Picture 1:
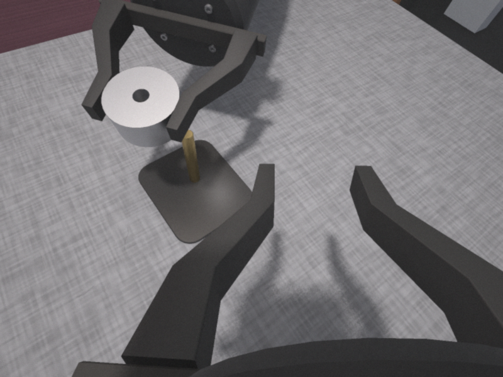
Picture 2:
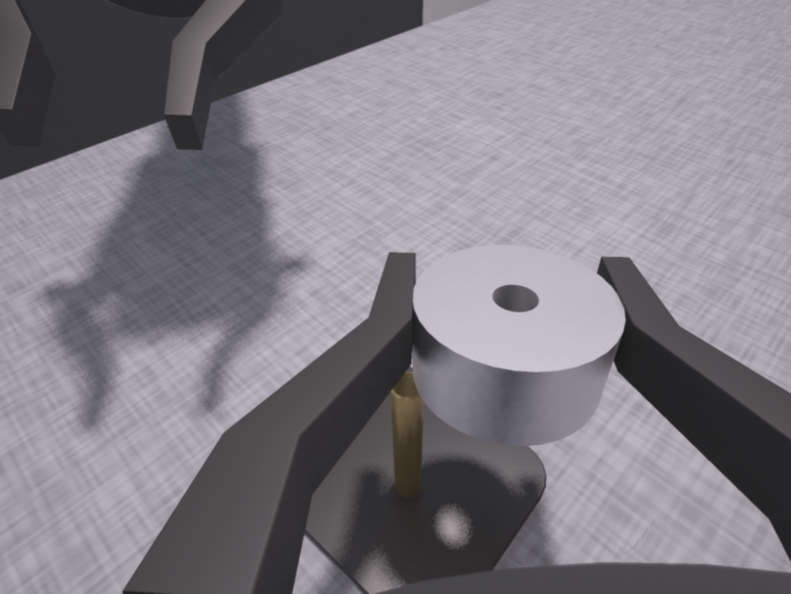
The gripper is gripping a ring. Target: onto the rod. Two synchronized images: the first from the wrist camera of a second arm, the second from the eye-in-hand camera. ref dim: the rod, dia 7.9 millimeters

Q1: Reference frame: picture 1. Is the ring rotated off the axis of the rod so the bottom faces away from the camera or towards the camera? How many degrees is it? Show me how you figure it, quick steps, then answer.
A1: If it were straight, the ring would be seen about 45° from end-on
It's seen about 39° from end-on
Its back end leans 45 - 39 = 6° towards the camera, so its bottom points away from the camera
Final answer: 6° away
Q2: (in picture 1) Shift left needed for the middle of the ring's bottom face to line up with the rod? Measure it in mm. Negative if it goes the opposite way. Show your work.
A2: Bottom at [151, 118], rod at [186, 133]
Gap along the axis ≈ 6.5 mm
Pushed straight on, it lands at [153, 125]
Its miss has a component of 30.0 px left
Scale that way ≈ 1.7 px/mm
Offset = 30.0 / 1.7 = 17.6 mm
Final answer: -17.6
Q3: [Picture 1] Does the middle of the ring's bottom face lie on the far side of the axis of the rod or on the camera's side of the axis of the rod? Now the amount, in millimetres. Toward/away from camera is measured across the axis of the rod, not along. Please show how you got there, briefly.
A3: Picture 1: bottom at [151, 118], rod at [186, 133]
Picture 2: bottom at [504, 370], rod at [407, 384]
Let g be the gap along the axis, d the offset away from picture 1's camera, and s the offset to the right in picture 1
s ≈ -17.7 mm
In picture 1 it looks 11.9 mm out along the axis: 0.65 g + 0.75 d + 0.06 s = 11.9
In picture 2 it looks 2.9 mm out along the axis: 0.58 g - 0.71 d - 0.41 s = 2.9
Solving: g = 6.6 mm, d = 11.5 mm
Final answer: 11.5 mm to the far side
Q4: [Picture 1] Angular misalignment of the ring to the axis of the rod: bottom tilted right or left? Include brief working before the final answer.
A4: Bottom at [151, 118]
10 mm back along its center line: [146, 107]
If it were straight, that would be at [147, 105]
The difference has a component of 1.3 px left
At about 1.87 px/mm, that's 1.3 / 1.87 = 0.7 mm
Its back end leans asin(0.7 / 10) = 4° that way, so its bottom points right
Final answer: right
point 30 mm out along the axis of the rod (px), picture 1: [179, 95]
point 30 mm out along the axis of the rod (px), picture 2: [406, 289]
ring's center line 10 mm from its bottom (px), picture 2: [509, 335]
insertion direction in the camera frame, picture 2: [0.02, 0.71, 0.70]
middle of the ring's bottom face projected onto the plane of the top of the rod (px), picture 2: [500, 387]
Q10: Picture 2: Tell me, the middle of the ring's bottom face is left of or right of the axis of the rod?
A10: right
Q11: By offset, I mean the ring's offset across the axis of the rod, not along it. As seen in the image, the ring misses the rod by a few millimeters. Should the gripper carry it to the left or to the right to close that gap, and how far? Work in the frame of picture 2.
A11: To the left, 21.0 mm
